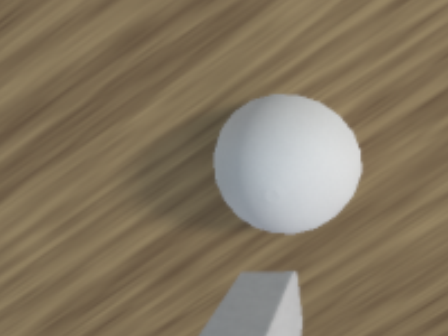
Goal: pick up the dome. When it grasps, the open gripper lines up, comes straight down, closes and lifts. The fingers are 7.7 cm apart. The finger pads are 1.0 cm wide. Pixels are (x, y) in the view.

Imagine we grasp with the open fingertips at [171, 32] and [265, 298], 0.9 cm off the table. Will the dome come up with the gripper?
No.
